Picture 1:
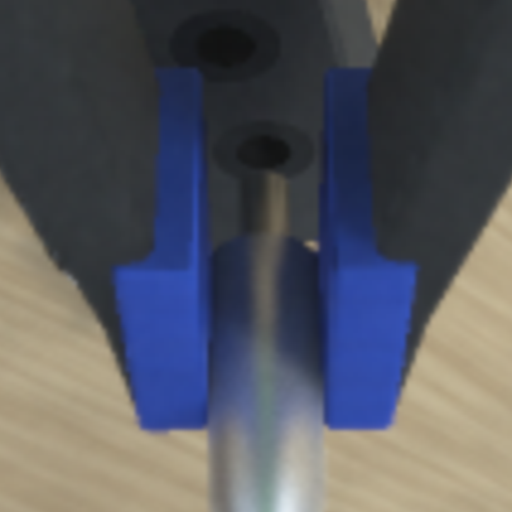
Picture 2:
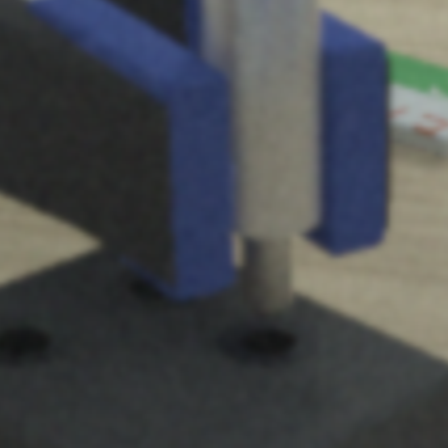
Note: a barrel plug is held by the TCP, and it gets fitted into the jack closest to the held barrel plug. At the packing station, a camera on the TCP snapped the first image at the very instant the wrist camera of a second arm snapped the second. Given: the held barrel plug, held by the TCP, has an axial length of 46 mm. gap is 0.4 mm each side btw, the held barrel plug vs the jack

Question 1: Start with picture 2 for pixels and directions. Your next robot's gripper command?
It's lined up and straight, so slide it straight in.

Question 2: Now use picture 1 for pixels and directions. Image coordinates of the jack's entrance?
(263, 152)

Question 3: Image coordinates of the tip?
(263, 180)

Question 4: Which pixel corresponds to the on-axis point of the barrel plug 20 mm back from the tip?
(265, 336)

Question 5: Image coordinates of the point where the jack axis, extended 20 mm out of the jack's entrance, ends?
(264, 304)

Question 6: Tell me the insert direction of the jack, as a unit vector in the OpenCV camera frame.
[-0.02, -0.90, 0.44]

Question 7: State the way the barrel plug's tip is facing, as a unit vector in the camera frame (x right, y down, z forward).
[-0.02, -0.90, 0.44]

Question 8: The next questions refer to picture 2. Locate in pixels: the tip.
(267, 307)

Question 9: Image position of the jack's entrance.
(269, 341)

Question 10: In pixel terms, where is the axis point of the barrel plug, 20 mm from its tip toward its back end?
(263, 135)

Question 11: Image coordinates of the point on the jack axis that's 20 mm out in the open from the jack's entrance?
(265, 172)

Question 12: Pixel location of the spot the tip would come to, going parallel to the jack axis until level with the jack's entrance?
(267, 340)

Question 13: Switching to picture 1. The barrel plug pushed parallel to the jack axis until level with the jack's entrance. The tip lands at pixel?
(263, 151)
